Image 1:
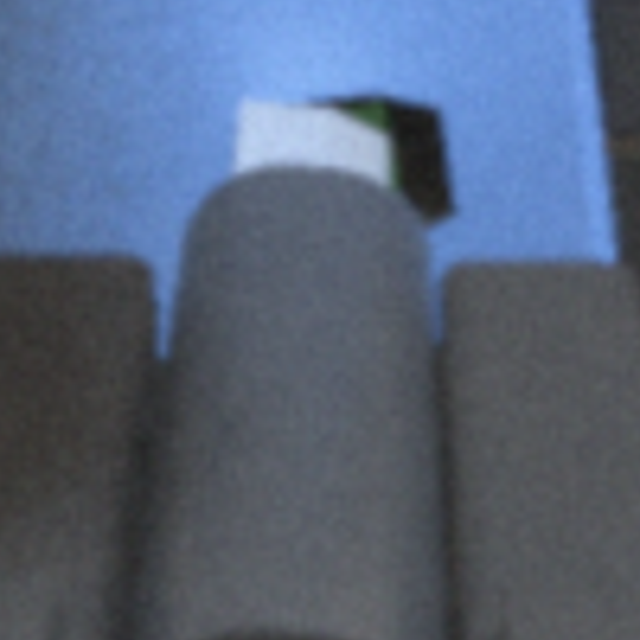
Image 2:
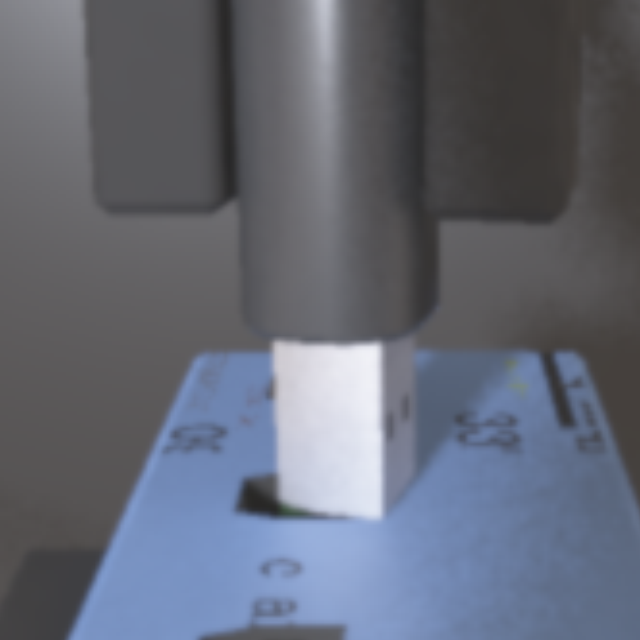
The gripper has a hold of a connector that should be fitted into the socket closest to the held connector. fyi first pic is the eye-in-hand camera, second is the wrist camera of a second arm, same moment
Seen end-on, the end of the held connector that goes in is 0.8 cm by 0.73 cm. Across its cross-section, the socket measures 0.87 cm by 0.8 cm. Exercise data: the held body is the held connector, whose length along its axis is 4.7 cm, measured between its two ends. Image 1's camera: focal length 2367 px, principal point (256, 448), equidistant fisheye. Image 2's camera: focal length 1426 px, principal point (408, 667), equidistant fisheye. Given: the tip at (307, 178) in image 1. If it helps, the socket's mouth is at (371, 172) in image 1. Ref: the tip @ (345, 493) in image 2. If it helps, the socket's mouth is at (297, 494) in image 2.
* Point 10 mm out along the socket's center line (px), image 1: (372, 263)
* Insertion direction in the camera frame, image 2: [0.00, 0.87, 0.49]
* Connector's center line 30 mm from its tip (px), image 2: (338, 33)
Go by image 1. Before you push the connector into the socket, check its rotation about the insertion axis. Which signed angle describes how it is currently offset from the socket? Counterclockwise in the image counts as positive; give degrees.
-15°
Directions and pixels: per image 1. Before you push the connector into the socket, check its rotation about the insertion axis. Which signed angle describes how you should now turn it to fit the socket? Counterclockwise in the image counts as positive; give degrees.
+15°
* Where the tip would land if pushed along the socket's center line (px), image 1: (307, 176)
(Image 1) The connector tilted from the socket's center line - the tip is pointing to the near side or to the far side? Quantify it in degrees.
0 deg
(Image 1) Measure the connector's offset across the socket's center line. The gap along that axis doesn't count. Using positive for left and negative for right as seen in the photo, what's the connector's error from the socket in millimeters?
+3.2 mm
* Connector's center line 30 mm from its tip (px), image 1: (292, 504)
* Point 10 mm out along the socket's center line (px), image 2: (292, 350)
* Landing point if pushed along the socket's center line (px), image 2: (345, 495)
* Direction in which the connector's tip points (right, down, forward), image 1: [0.04, -0.53, 0.85]
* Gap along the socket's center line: 0.2 mm
